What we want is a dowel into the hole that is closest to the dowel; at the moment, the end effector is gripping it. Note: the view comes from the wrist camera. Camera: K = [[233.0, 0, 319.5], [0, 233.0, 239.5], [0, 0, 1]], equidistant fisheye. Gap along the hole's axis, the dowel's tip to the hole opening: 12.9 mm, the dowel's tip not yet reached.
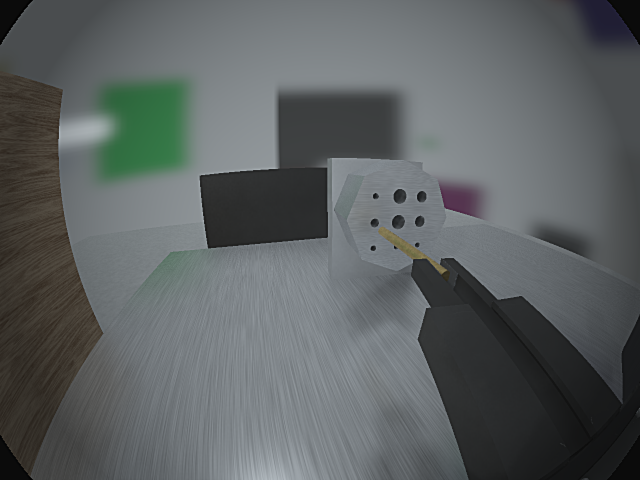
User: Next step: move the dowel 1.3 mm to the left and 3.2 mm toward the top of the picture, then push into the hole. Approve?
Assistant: Not yet. Tilt the dowel's rear end 3° to the left, pivoting on its tip. Then make that move, and push it straight in.
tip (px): x=382, y=230
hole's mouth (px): x=374, y=222
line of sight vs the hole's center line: 26°
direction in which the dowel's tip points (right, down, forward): [-0.19, -0.33, 0.93]
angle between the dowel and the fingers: 13°
